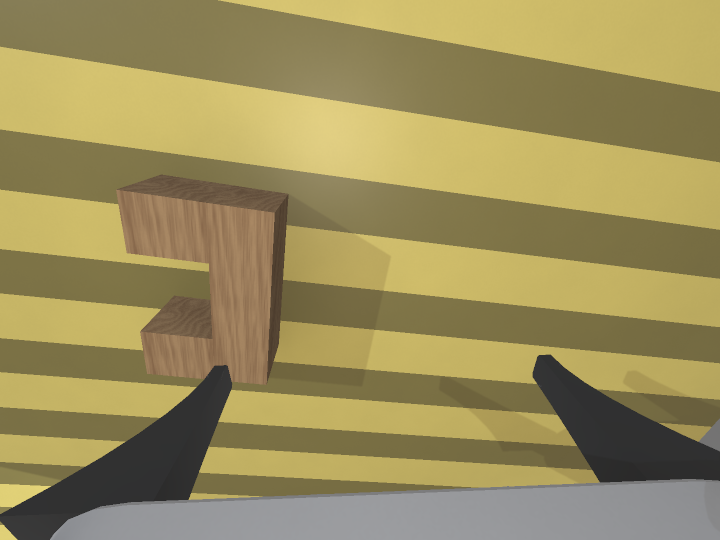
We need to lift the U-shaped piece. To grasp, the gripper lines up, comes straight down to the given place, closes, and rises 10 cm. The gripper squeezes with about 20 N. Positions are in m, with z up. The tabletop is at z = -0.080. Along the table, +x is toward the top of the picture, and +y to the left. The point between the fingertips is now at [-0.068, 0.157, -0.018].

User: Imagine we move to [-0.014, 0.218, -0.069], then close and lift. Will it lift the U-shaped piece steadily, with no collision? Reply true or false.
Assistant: false
